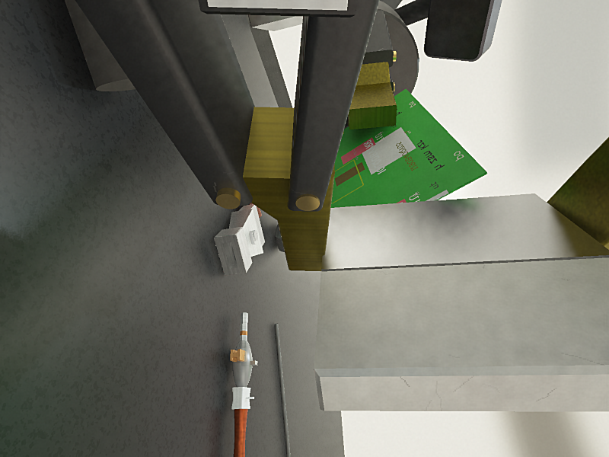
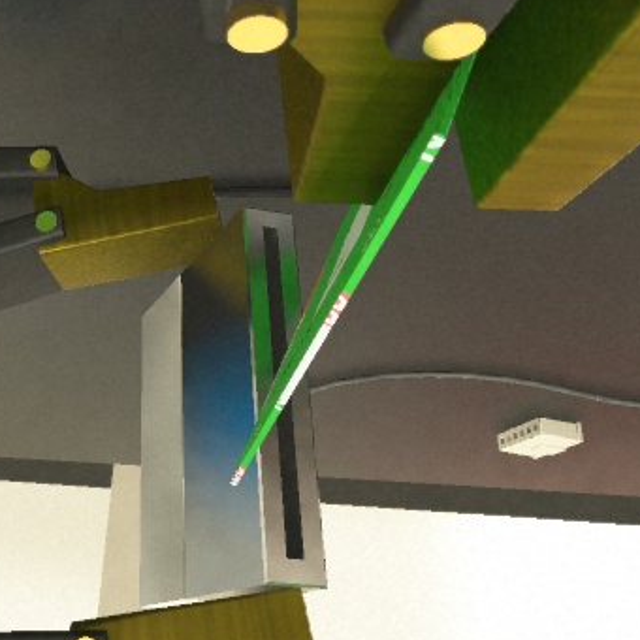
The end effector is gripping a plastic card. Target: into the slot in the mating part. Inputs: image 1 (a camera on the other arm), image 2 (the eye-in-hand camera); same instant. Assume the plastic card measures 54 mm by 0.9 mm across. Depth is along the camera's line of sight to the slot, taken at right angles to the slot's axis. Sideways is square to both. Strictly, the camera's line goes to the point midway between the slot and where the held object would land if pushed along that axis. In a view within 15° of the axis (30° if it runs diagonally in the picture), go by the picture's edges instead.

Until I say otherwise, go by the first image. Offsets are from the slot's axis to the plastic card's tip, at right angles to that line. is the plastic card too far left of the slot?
yes
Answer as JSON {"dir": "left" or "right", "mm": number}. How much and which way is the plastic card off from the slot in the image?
{"dir": "left", "mm": 5.0}
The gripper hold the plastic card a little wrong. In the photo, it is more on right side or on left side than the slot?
Left side
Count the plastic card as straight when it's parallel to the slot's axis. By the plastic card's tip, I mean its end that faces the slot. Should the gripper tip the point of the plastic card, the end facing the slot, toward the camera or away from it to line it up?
Toward the camera
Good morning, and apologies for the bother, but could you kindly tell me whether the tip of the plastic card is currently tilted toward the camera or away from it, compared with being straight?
Away
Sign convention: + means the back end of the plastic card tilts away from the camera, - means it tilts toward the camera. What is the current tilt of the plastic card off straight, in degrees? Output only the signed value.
-13
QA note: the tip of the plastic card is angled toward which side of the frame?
Right
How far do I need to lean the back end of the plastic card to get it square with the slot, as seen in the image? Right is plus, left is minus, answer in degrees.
2°
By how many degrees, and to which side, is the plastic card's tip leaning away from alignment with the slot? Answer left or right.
2 degrees, right
